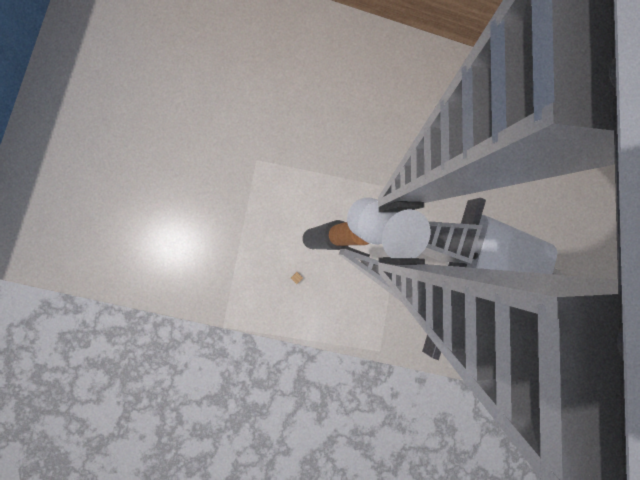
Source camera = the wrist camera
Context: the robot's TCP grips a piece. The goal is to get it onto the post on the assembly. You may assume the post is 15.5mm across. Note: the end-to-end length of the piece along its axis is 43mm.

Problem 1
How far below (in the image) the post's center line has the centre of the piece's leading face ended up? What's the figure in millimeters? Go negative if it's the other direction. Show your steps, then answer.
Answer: Leading end at (365, 217), post at (364, 231)
Gap along the axis ≈ 3.7 mm
Pushed straight on, it lands at (363, 217)
Its miss has a component of 13.4 px up in the image
Scale that way ≈ 1.8 px/mm
Offset = 13.4 / 1.8 = 7.4 mm
=> -7.4

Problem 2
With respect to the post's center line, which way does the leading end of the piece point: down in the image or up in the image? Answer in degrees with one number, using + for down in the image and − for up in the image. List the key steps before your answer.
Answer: Leading end at (365, 217)
30 mm back along its center line: (391, 229)
If it were straight, that would be at (391, 210)
The difference has a component of 18.3 px down in the image
At about 2.25 px/mm, that's 18.3 / 2.25 = 8.1 mm
Its back end leans asin(8.1 / 30) = 16° that way, so its leading end points up in the image
=> -16
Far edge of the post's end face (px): (375, 229)
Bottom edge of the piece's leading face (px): (367, 236)
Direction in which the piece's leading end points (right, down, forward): [-0.23, -0.25, 0.94]
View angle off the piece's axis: 25°
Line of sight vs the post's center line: 21°
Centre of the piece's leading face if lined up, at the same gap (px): (366, 231)
